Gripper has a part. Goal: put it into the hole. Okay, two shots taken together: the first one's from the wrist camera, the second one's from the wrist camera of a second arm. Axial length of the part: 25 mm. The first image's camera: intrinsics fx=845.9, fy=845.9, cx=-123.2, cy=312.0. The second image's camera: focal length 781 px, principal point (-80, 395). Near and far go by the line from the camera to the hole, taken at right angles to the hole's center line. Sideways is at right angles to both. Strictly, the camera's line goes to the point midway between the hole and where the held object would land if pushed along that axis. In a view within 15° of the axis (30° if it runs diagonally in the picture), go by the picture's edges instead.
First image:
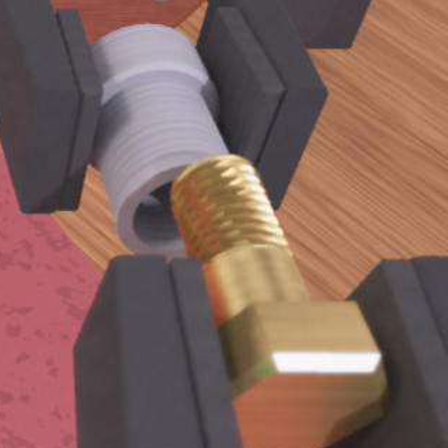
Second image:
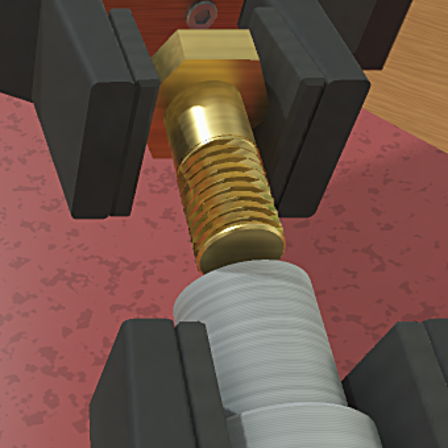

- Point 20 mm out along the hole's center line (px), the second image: (203, 149)
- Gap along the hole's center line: 0.001 m
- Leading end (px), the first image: (212, 185)
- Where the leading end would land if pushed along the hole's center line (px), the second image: (244, 269)
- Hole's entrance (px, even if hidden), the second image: (240, 300)

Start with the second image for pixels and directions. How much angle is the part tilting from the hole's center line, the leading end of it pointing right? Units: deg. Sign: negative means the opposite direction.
1

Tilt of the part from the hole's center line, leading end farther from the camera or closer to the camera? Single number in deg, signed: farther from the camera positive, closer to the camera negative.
-3
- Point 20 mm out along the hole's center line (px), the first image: (240, 373)

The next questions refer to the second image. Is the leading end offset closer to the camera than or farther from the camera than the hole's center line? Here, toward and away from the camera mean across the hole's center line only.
Closer
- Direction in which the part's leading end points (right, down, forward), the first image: [0.02, -0.76, 0.65]
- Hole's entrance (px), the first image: (181, 215)
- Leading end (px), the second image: (241, 256)
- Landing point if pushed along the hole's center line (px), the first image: (208, 175)
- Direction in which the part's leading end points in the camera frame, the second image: [-0.01, 0.85, -0.52]
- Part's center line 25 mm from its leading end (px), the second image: (194, 80)
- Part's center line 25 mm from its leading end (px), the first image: (295, 410)

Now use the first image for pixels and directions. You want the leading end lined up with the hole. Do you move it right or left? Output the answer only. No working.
Left
